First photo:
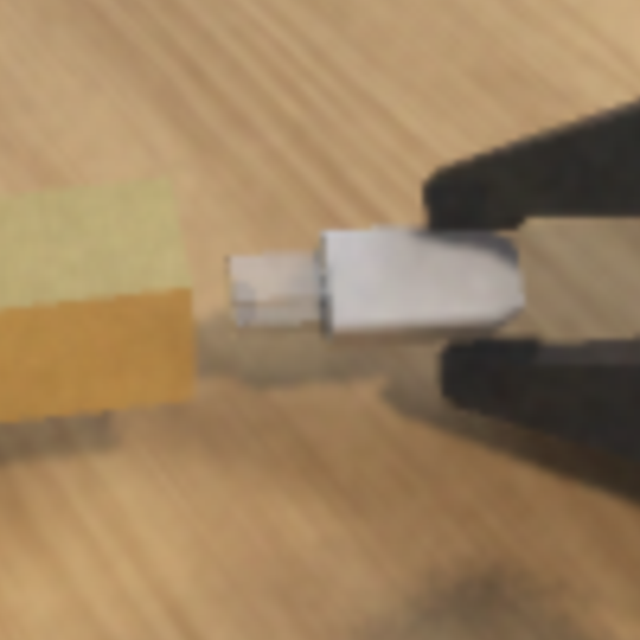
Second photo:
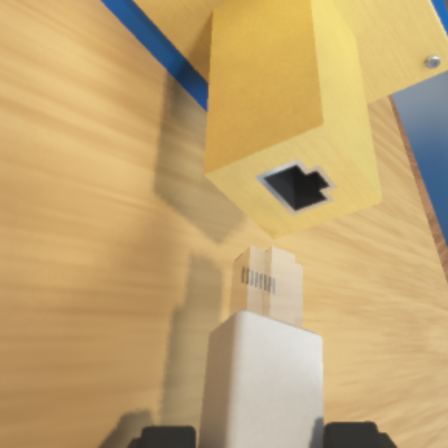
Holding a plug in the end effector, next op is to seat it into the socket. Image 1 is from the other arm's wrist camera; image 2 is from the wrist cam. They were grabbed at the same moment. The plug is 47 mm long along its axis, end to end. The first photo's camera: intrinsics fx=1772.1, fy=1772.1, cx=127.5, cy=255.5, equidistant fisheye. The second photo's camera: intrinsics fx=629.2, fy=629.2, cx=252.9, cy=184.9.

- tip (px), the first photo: [229, 297]
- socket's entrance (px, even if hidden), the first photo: [183, 288]
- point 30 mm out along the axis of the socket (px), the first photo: [374, 265]
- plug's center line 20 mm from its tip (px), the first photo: [351, 290]
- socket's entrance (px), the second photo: [295, 188]
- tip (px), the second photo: [268, 262]
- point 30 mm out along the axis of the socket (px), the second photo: [305, 340]
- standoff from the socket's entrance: 8.3 mm
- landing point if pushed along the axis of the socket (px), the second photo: [267, 227]
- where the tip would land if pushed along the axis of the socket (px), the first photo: [178, 303]
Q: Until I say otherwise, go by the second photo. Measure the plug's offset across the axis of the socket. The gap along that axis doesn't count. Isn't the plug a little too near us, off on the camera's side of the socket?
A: No
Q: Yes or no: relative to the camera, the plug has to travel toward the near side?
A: Yes
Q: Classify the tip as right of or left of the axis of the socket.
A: left
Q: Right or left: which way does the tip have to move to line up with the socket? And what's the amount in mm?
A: 5.8 mm right
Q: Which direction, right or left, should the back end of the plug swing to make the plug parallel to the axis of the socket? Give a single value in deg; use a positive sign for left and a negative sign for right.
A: -3
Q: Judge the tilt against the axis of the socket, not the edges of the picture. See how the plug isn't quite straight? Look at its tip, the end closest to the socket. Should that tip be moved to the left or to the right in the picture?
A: Left
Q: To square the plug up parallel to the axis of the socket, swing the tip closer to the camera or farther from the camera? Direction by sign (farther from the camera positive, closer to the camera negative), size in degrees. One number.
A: -2
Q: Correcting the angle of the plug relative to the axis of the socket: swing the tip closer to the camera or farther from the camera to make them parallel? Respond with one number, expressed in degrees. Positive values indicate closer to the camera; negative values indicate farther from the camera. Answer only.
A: 2
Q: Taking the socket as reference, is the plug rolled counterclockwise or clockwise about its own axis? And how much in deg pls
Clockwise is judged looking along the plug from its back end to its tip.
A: 27° counterclockwise
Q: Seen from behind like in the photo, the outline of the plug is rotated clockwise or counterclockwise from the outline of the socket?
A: counterclockwise
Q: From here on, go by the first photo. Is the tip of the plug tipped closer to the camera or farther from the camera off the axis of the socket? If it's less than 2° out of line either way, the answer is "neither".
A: neither
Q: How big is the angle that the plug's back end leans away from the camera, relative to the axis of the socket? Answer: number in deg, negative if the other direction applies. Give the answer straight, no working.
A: -1
